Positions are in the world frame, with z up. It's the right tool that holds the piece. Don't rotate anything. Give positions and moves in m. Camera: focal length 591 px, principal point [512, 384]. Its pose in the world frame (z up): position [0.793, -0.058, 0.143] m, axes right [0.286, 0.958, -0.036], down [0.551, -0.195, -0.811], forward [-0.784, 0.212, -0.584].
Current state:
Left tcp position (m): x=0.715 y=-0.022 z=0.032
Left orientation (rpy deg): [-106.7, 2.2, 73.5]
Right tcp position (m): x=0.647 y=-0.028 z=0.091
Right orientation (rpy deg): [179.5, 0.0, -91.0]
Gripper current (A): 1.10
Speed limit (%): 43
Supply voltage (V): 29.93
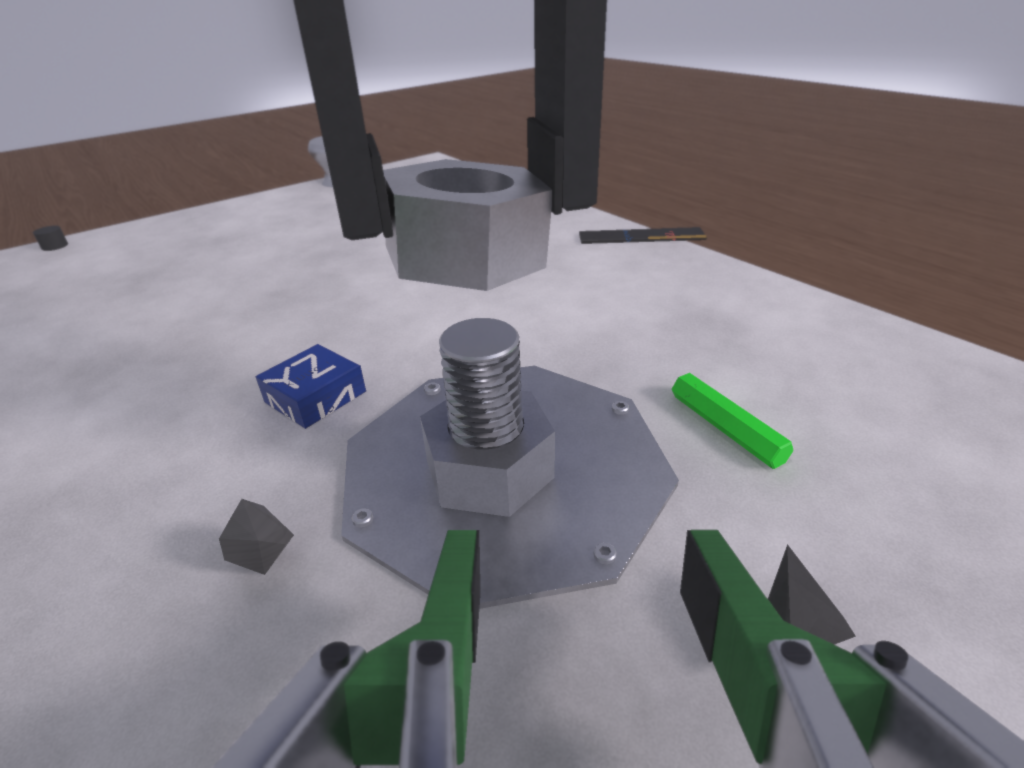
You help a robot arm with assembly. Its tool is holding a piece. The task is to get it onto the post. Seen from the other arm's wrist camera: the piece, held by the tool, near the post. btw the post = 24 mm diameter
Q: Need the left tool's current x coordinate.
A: 0.715 m
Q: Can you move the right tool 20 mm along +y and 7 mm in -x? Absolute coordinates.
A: x=0.640 y=-0.008 z=0.091
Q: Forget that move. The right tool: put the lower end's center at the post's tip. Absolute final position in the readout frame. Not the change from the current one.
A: x=0.650 y=-0.026 z=0.068
